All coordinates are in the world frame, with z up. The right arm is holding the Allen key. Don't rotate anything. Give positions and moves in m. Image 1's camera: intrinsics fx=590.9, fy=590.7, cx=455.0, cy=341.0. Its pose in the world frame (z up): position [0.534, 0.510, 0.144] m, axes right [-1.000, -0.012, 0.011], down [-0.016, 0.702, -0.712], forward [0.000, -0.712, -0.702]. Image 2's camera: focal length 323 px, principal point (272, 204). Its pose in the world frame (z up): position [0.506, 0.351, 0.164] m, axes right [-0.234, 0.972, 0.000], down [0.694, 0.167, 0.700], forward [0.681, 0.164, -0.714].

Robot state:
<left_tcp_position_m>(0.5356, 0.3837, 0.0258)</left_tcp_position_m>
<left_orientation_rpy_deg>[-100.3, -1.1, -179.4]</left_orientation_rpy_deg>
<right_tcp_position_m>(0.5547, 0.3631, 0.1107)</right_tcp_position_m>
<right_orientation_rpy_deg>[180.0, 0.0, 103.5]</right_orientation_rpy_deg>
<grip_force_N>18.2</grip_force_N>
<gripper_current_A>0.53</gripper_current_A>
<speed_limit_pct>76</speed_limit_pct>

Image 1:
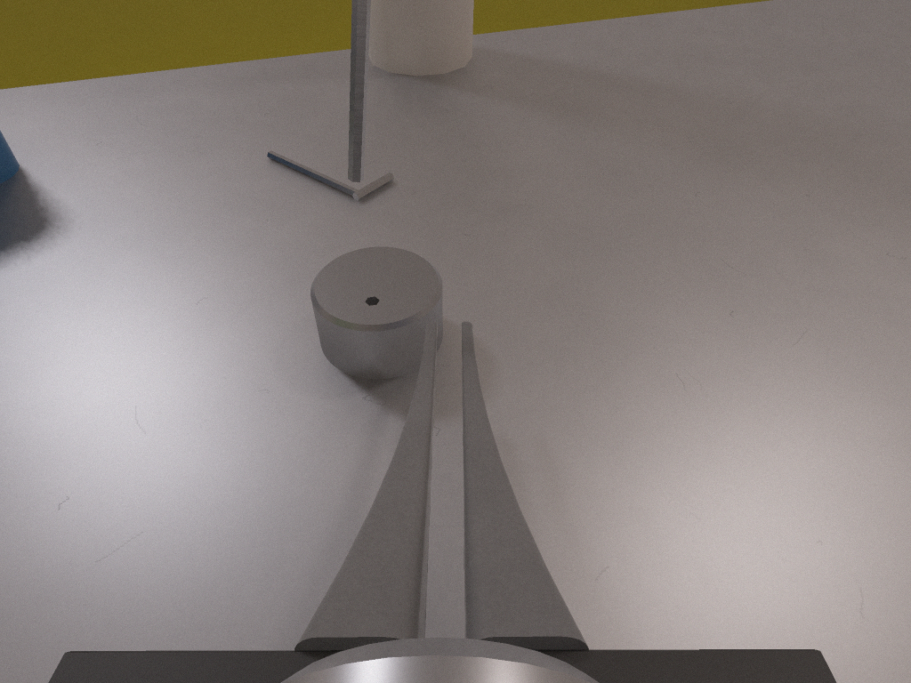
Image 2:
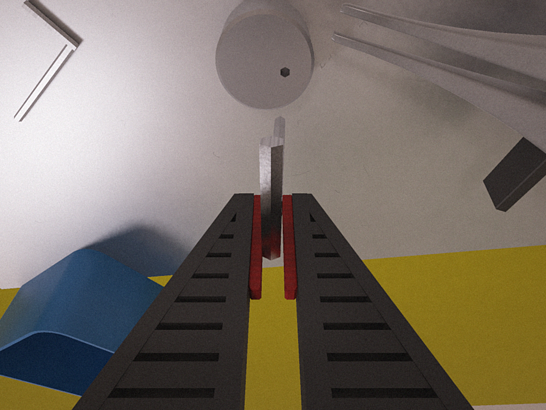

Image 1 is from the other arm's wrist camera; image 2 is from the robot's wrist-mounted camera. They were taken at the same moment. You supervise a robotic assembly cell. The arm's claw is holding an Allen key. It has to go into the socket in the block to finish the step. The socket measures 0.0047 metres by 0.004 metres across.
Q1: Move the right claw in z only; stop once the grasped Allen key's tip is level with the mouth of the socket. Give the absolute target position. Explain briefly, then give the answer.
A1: Now at (0.5547, 0.3631, 0.1107)
Move by (0.0000, 0.0000, -0.0405)
x: 0.5547 + 0.0000 = 0.5547
y: 0.3631 + 0.0000 = 0.3631
z: 0.1107 - 0.0405 = 0.0702
So: (0.5547, 0.3631, 0.0702)
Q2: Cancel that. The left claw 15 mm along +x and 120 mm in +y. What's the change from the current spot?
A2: (0.0150, 0.1200, 0.0000)
